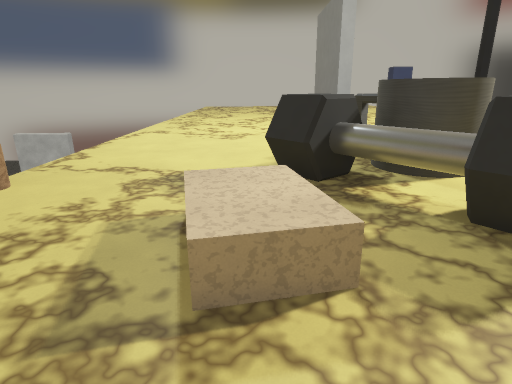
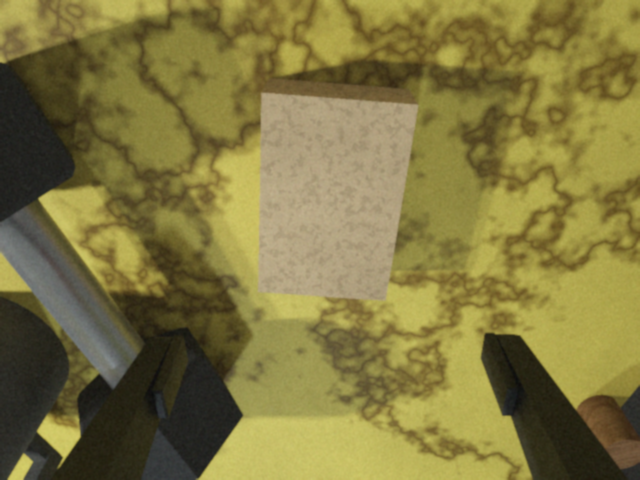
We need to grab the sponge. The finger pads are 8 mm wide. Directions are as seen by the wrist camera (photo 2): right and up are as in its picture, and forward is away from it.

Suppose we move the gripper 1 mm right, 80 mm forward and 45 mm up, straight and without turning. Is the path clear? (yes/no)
yes

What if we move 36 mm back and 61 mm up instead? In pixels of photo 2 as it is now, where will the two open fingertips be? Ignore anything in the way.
(132, 42) and (548, 33)

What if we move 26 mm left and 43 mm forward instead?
(140, 320) and (359, 317)
